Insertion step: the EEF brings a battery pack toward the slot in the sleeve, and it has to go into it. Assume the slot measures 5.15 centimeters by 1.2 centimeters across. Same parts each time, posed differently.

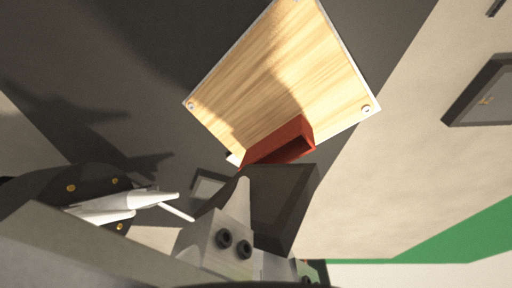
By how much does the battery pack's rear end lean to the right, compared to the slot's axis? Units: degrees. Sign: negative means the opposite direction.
-20

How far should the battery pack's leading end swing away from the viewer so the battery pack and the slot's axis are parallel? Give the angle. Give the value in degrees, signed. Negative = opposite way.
0

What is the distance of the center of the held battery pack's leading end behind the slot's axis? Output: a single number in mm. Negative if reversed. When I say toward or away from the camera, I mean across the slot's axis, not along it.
0.6

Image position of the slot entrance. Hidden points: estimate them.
[273, 160]

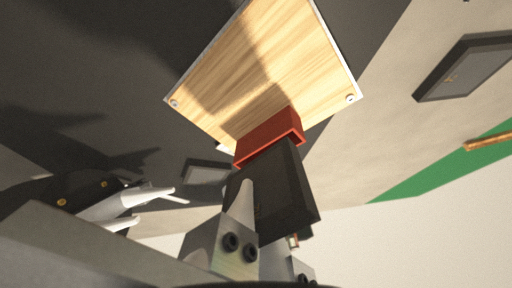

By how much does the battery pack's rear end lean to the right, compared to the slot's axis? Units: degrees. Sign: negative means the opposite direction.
2

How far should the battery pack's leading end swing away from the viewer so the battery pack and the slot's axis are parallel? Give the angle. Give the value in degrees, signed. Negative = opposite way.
-10

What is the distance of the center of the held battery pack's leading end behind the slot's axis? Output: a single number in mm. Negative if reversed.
-4.9

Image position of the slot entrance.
[266, 154]

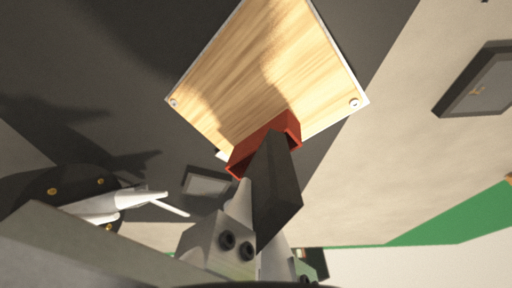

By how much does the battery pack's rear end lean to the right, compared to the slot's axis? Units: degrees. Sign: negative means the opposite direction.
8

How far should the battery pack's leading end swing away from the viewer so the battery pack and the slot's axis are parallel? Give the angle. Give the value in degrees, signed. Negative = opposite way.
-4

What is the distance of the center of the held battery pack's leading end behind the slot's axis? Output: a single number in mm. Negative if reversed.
0.1

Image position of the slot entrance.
[259, 158]

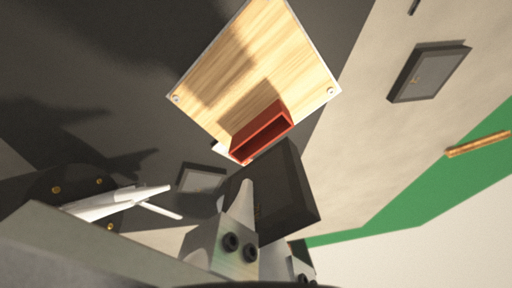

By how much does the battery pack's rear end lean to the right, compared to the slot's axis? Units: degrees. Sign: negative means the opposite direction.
0

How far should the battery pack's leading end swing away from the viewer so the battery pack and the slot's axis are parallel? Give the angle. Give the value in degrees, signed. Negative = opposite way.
0

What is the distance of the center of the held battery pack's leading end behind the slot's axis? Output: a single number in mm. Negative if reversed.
0.0

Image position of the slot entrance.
[259, 140]

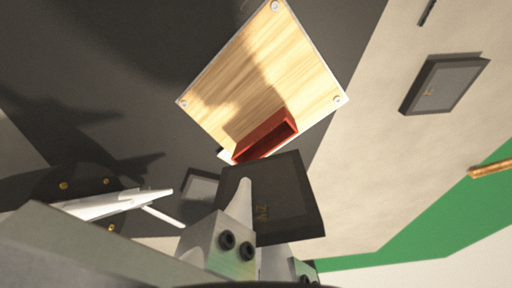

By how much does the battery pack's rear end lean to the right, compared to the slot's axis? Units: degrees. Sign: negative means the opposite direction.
5

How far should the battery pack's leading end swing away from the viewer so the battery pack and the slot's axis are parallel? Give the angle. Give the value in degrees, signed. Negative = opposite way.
4

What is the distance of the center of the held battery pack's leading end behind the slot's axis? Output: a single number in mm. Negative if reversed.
-0.1

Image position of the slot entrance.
[262, 146]

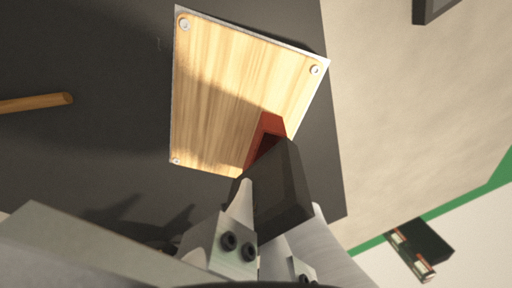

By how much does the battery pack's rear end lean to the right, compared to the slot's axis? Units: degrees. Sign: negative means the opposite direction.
-3

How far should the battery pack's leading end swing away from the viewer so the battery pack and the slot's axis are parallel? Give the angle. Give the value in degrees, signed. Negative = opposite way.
-2

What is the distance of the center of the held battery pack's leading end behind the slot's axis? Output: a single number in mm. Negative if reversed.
-3.2

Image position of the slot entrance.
[260, 167]

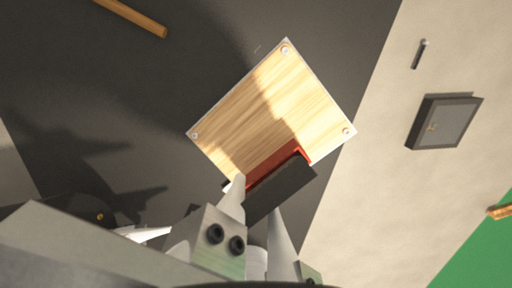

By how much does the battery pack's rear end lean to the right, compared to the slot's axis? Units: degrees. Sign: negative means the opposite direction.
-3

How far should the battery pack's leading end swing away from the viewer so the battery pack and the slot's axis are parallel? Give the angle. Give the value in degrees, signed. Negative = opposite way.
-19

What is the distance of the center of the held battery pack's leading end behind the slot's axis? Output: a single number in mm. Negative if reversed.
1.5

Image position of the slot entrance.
[274, 177]

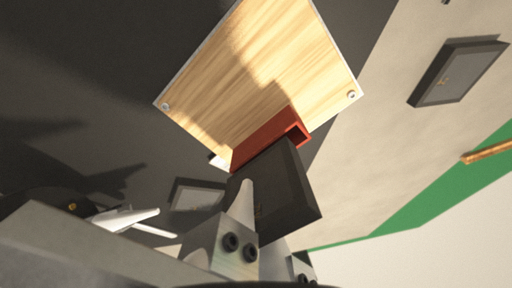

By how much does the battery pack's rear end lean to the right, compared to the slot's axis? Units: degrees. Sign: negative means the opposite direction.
0

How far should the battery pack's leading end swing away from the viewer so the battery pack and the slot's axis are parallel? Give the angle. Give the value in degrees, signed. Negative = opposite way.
0

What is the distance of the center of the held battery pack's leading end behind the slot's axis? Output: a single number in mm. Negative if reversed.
4.9

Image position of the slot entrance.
[267, 156]
